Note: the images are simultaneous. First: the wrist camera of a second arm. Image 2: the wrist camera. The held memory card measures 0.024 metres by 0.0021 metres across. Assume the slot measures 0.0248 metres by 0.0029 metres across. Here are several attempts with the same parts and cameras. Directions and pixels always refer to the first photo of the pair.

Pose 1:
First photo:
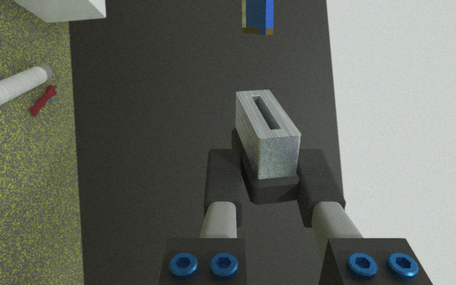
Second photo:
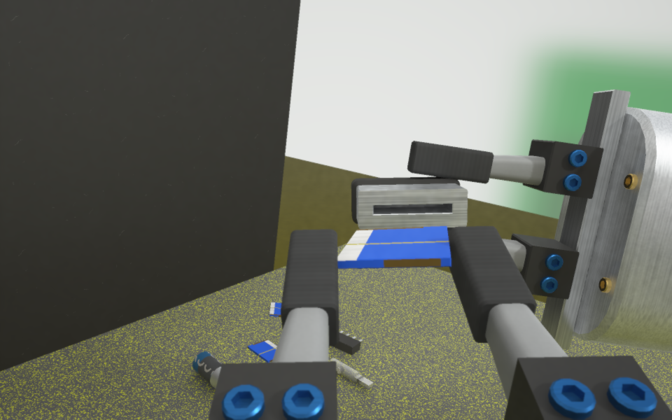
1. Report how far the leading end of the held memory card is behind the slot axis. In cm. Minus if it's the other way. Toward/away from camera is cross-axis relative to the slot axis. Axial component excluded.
0.57

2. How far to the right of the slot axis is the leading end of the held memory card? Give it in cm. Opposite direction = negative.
-0.37

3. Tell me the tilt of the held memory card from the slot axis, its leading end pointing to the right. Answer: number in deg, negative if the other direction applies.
2.6

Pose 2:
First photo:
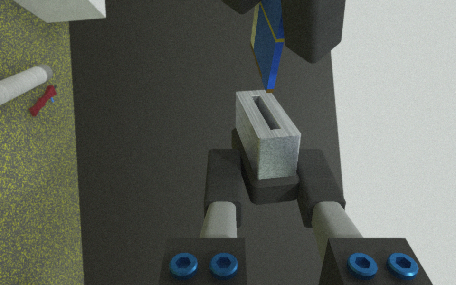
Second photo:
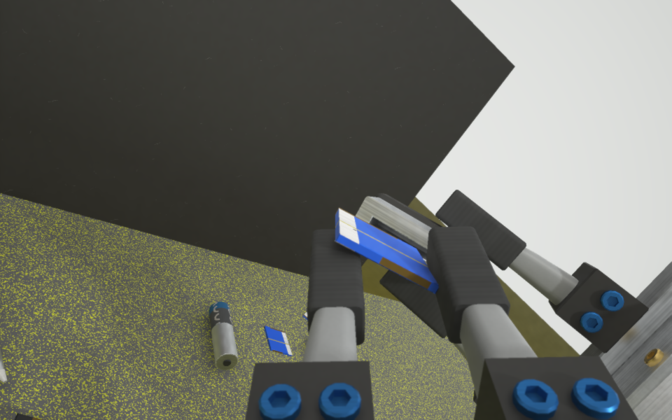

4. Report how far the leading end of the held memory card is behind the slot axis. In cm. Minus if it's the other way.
0.70

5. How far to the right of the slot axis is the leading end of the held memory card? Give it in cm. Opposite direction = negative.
-0.19

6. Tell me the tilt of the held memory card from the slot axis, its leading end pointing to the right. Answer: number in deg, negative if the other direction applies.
-5.4
